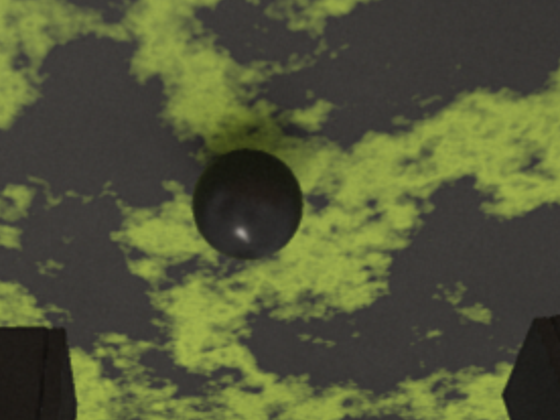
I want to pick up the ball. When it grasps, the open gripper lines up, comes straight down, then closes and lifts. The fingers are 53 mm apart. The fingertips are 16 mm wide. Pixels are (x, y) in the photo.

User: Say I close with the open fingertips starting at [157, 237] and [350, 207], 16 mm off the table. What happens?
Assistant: It's held firmly, and lifts cleanly.
